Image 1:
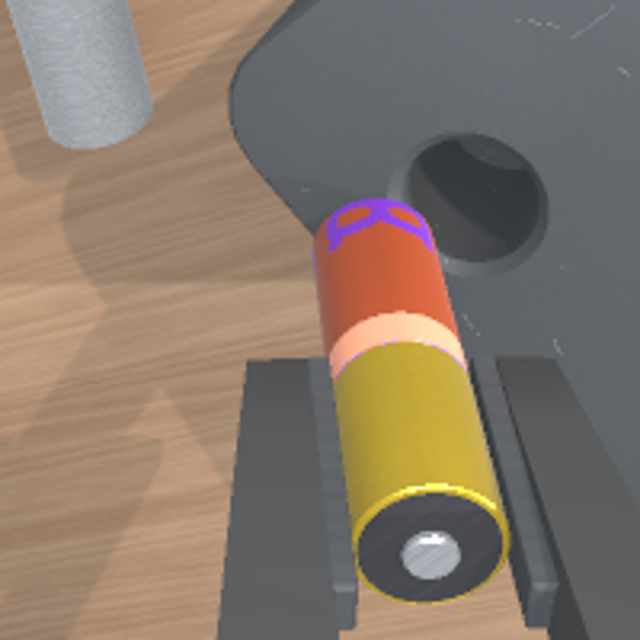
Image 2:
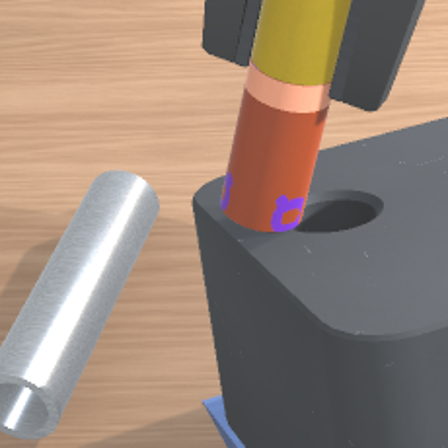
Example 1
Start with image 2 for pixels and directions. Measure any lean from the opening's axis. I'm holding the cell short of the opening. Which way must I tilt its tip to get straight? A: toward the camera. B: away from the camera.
A

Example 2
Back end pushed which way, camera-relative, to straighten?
Away from the camera.

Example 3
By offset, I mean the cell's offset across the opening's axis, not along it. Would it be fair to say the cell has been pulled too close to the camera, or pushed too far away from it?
pulled

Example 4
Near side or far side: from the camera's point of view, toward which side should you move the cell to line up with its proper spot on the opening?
Far side

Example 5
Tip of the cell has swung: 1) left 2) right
1

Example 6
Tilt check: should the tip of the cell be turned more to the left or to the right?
right

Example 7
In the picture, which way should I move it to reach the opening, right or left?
right

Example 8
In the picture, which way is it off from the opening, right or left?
left

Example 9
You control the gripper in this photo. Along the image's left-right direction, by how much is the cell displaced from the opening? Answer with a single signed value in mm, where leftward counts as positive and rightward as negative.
+12 mm
